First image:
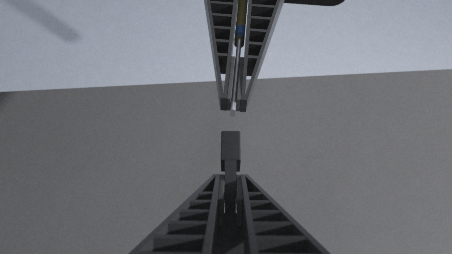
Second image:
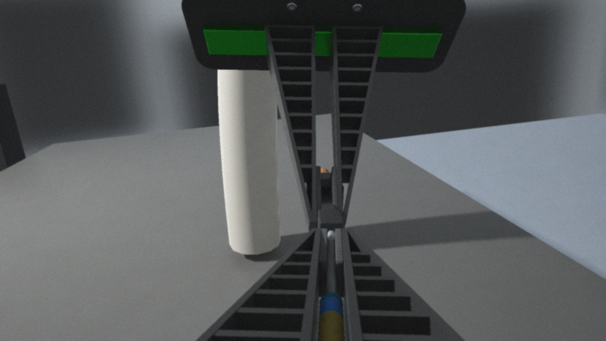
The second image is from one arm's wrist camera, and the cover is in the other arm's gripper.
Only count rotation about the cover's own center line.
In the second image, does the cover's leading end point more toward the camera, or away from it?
toward
